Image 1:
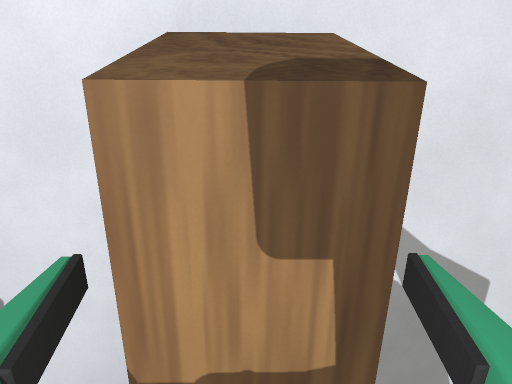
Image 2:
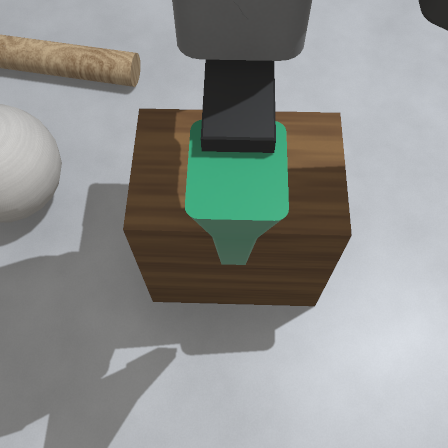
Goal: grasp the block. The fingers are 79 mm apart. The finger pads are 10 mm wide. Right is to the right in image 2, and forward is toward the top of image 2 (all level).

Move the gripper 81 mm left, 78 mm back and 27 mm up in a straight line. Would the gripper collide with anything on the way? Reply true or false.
true
